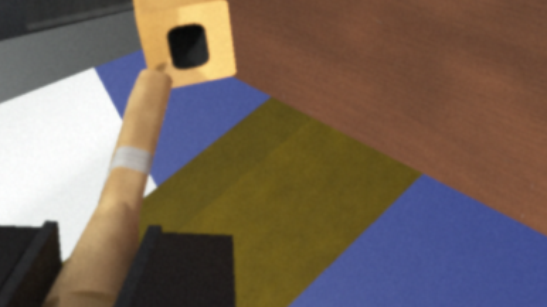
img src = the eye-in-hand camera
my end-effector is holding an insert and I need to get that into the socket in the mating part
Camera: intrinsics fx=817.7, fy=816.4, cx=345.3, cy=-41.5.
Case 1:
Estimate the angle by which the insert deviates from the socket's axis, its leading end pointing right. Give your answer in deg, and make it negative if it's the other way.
18

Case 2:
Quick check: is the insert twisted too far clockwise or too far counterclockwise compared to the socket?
clockwise

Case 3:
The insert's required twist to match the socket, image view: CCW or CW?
CCW

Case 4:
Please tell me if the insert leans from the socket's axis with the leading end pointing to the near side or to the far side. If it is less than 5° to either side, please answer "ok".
ok

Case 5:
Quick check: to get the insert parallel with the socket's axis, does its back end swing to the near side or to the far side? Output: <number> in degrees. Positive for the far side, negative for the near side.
0

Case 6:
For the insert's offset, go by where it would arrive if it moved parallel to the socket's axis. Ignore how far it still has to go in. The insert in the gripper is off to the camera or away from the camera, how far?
Away from the camera, 3.3 mm.

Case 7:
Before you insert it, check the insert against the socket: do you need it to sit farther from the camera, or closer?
Closer

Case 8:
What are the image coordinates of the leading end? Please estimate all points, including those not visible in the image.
(151, 88)

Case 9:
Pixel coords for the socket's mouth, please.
(188, 47)

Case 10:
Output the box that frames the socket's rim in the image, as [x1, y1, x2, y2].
[166, 23, 209, 69]

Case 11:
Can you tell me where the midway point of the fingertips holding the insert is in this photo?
(107, 269)

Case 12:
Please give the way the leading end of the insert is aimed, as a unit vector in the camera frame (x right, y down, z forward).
[0.04, -0.67, 0.74]

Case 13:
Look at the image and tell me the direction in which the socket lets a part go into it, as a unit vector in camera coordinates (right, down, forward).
[-0.27, -0.66, 0.70]

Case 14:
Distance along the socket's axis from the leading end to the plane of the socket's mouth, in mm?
2.1 mm

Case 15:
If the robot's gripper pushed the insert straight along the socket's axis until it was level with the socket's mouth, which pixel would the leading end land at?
(149, 73)
